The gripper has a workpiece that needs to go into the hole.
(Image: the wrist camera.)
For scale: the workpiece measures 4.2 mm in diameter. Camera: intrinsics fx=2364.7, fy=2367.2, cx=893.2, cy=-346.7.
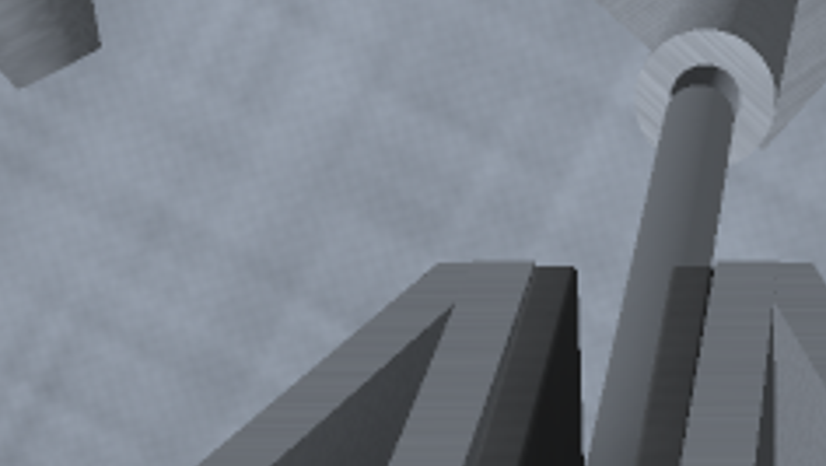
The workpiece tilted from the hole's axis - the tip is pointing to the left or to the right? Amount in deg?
0 degrees

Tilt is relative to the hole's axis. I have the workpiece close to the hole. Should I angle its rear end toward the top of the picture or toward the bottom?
Top
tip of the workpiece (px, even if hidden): [700, 114]
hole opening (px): [705, 99]
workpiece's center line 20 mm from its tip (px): [669, 275]
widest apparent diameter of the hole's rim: 71 px
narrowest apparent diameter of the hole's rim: 70 px
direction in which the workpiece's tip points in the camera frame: [0.00, -0.23, 0.97]
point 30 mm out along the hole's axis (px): [659, 232]
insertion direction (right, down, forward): [0.00, -0.03, 1.00]
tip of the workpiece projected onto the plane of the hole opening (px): [705, 99]
